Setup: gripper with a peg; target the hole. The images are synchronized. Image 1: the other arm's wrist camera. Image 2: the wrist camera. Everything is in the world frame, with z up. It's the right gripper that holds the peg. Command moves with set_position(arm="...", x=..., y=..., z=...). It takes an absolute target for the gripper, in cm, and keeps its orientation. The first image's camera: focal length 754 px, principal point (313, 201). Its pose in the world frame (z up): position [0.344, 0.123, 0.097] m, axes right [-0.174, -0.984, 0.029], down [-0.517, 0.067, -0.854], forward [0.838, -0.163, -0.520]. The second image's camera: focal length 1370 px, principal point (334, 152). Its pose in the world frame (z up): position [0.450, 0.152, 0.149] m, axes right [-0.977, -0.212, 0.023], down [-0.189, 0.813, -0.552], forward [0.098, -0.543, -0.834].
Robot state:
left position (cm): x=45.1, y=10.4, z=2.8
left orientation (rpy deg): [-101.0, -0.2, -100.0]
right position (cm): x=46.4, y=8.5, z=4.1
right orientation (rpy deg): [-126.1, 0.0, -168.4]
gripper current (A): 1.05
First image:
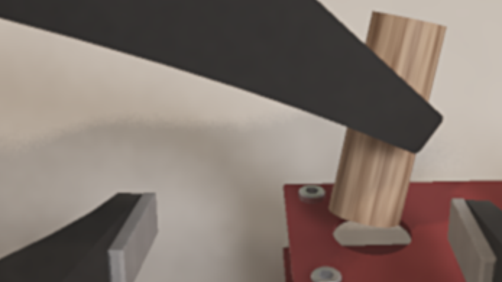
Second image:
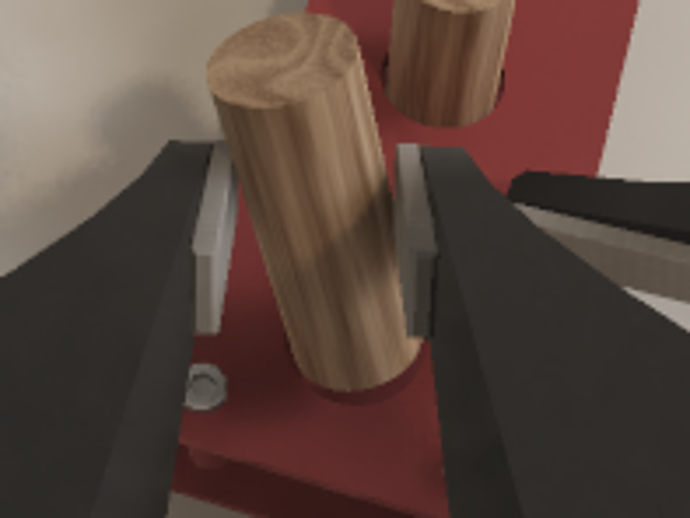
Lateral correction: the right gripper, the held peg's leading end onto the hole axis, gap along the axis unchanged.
set_position(arm="right", x=46.4, y=8.3, z=4.1)
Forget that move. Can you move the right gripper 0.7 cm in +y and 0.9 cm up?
set_position(arm="right", x=46.4, y=9.2, z=5.0)
